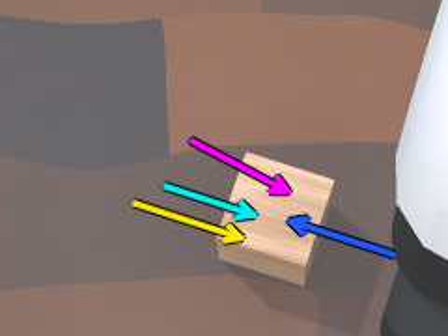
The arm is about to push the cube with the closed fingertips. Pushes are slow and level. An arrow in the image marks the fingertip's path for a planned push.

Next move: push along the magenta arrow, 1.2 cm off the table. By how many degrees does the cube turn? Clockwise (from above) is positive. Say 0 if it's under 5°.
37
